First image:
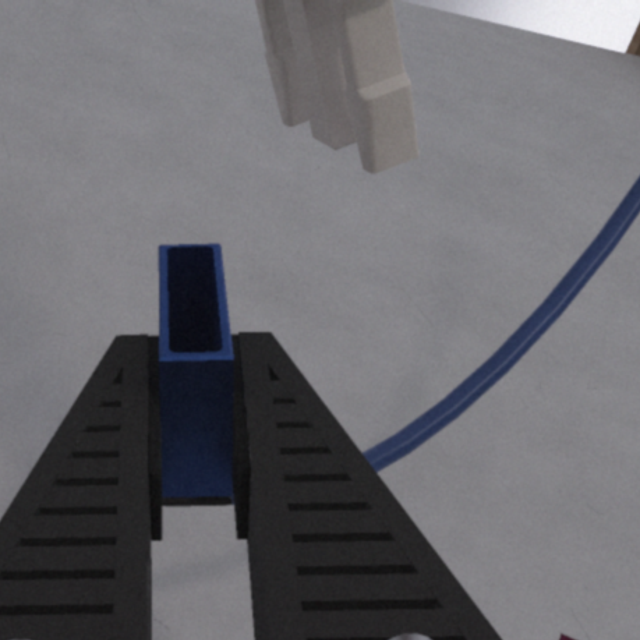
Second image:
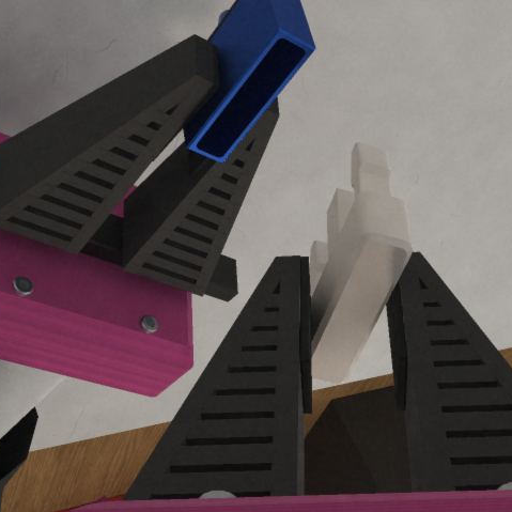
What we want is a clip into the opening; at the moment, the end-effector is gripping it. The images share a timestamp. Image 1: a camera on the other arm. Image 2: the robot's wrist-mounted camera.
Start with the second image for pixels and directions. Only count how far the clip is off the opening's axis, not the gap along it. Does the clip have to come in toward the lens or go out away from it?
in
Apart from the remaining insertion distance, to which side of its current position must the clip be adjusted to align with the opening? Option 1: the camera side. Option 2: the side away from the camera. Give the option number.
1
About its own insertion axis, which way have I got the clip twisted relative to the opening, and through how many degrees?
Counterclockwise, through 18.0 degrees.
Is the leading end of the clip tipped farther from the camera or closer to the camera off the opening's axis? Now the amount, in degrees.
farther, 11.5°
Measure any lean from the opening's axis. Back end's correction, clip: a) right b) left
a
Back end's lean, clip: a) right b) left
b
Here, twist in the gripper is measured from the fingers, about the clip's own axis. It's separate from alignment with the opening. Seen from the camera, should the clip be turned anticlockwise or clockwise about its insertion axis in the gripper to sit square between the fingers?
Anticlockwise
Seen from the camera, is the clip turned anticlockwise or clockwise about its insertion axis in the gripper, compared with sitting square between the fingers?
Clockwise
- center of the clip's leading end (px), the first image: x=345, y=138
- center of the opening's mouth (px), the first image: x=192, y=295
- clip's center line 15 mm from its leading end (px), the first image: x=322, y=24
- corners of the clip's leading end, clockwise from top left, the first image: x=281, y=122, x=322, y=107, x=421, y=155, x=372, y=174
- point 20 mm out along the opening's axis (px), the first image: x=191, y=157
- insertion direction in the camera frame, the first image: [0.03, 0.85, 0.53]
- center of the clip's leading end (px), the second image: x=346, y=202
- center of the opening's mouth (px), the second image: x=249, y=101
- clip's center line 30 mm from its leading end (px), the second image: x=352, y=297
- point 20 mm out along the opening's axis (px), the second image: x=263, y=164
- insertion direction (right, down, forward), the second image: [-0.19, -0.75, 0.63]
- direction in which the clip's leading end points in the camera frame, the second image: [-0.01, -0.65, 0.76]
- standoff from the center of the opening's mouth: 22 mm
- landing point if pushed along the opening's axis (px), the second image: x=325, y=134
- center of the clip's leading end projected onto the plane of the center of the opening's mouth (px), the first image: x=336, y=289
